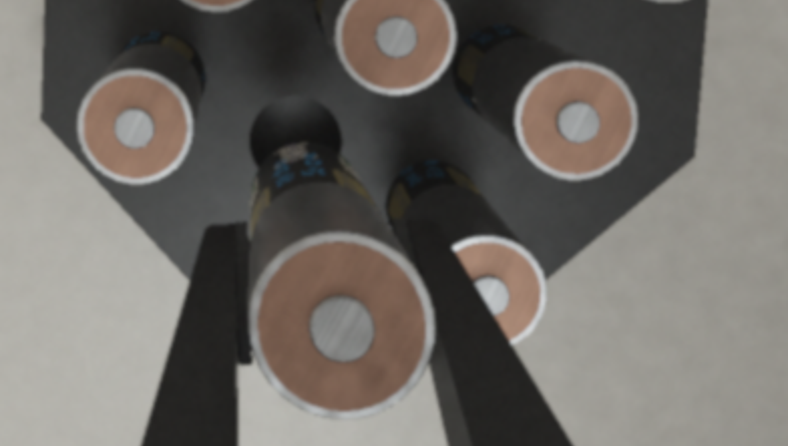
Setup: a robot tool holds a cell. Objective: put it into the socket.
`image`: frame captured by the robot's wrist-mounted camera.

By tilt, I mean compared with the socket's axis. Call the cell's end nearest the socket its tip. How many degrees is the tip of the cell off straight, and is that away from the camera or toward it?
7°, away from the camera
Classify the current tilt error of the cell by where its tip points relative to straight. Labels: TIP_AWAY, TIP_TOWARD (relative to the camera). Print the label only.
TIP_AWAY
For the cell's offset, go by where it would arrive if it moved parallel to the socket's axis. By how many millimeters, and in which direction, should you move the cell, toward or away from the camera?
1 mm toward the camera
